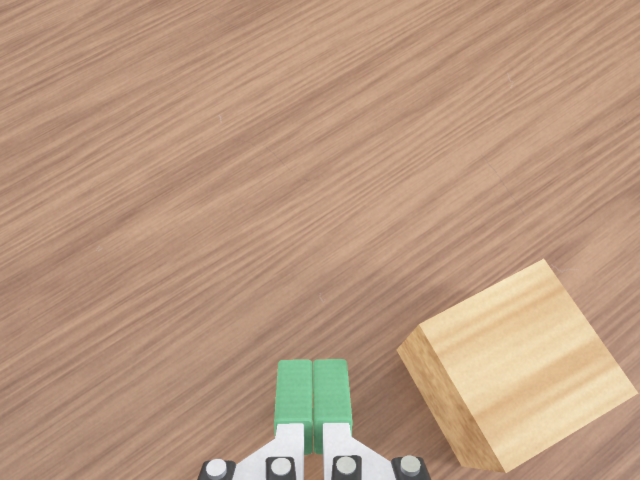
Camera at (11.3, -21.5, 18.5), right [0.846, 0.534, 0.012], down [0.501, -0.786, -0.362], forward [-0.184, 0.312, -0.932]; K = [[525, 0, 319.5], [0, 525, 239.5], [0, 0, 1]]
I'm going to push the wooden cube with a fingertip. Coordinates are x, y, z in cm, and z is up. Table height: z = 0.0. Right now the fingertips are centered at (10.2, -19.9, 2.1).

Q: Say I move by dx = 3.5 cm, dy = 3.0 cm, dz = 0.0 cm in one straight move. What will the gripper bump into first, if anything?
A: The wooden cube
